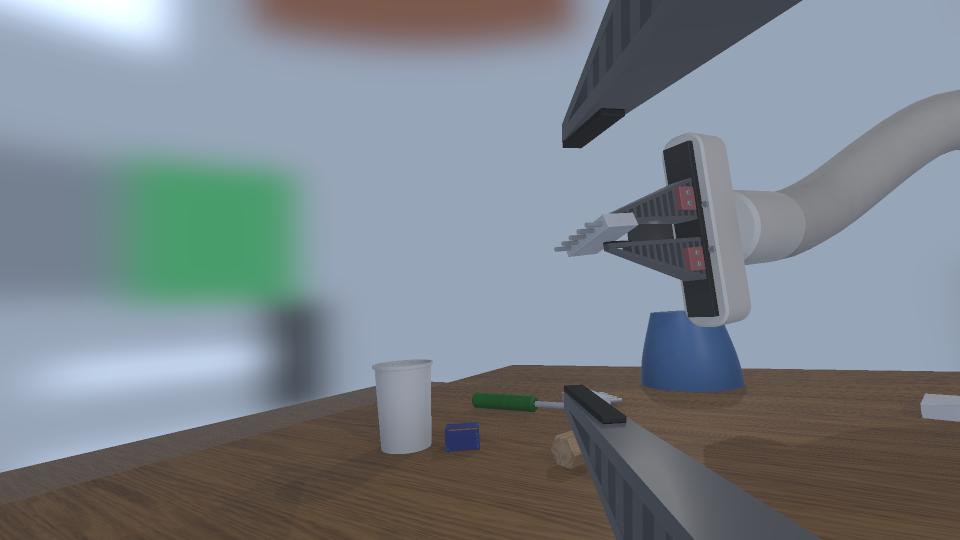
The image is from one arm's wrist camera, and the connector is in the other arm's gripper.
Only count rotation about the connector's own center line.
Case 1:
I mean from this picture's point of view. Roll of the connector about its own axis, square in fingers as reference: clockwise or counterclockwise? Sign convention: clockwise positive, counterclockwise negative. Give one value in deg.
-18

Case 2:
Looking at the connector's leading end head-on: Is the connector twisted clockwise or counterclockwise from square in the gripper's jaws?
Counterclockwise

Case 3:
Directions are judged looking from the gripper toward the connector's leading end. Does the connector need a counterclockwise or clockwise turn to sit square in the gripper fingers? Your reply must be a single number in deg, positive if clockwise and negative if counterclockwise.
-18

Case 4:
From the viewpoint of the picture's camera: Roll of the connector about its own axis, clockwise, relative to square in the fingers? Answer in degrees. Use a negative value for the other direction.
-18
